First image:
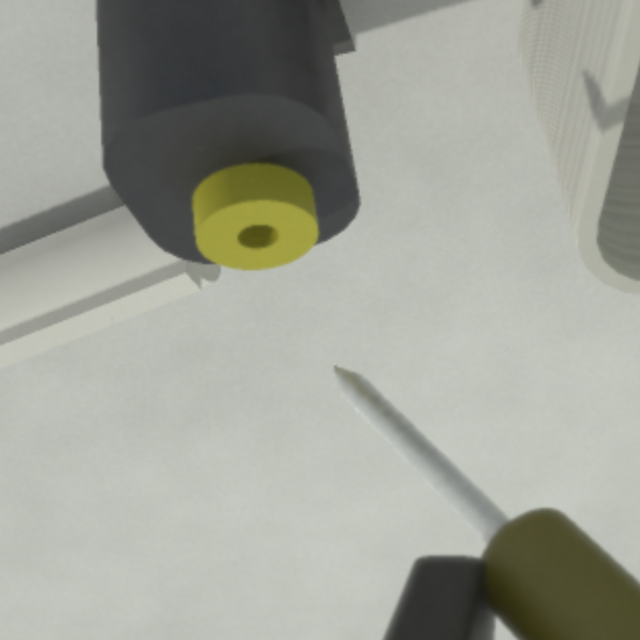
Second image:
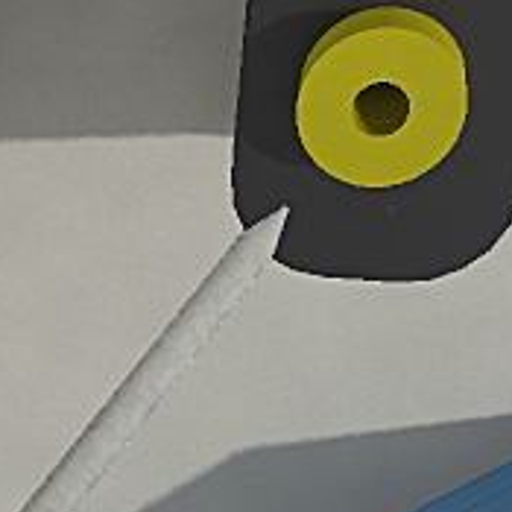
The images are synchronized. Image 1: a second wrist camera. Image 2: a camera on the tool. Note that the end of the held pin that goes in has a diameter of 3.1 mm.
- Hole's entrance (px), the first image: [258, 236]
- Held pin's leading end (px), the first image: [334, 367]
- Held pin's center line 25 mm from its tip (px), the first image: [445, 478]
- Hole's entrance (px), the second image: [380, 109]
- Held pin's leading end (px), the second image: [285, 208]
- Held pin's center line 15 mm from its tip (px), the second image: [180, 341]
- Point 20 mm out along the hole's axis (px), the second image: [377, 202]
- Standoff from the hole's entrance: 0.0206 m
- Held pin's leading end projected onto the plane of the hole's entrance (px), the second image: [299, 113]
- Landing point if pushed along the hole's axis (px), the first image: [312, 220]
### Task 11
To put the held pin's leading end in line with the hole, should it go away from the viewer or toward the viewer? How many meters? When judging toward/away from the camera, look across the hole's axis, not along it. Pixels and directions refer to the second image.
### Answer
0.0004 m toward
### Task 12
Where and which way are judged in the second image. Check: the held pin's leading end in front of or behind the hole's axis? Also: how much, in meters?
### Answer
0.0004 m behind
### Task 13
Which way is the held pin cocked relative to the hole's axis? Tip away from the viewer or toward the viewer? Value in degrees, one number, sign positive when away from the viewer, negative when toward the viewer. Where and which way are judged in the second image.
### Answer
-24
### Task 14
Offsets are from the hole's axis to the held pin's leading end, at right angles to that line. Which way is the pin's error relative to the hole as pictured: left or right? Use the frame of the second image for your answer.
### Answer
Left
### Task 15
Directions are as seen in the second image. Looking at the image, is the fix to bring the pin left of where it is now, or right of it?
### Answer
The fix is to bring it right.
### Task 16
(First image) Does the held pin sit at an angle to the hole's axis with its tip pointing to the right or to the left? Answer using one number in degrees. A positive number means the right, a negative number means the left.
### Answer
-19
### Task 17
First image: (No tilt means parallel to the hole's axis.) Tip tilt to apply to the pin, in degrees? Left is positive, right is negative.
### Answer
-19°
